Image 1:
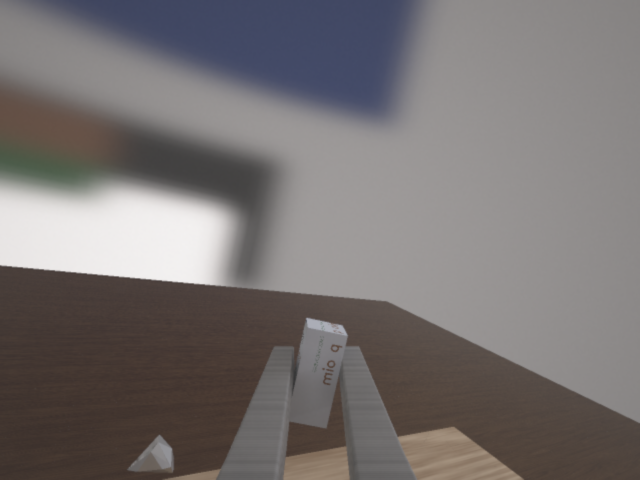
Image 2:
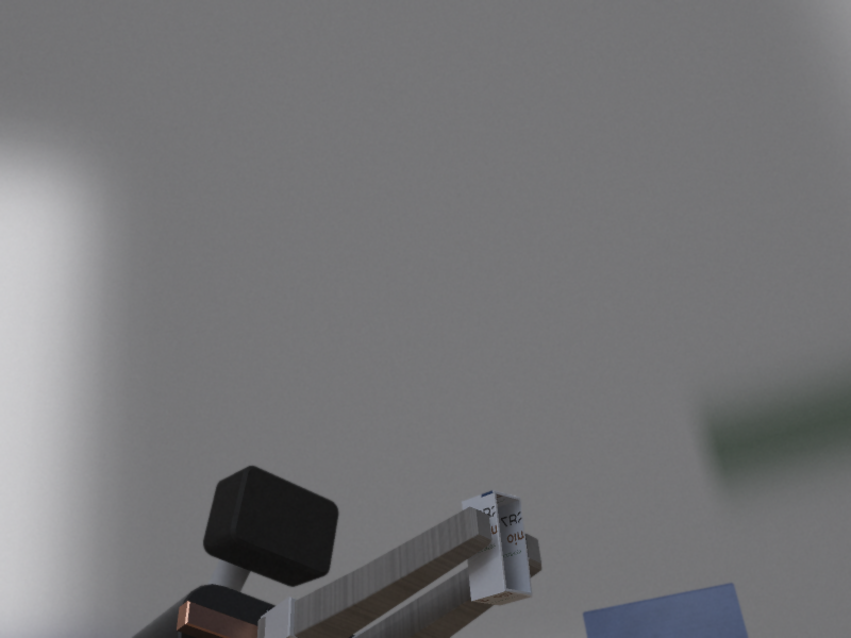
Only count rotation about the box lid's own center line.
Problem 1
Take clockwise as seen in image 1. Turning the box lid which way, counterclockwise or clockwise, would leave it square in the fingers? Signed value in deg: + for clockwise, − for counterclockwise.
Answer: -12.9
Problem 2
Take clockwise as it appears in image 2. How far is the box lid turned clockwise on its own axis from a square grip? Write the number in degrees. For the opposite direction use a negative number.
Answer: -12.9
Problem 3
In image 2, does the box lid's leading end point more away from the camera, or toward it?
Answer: Toward
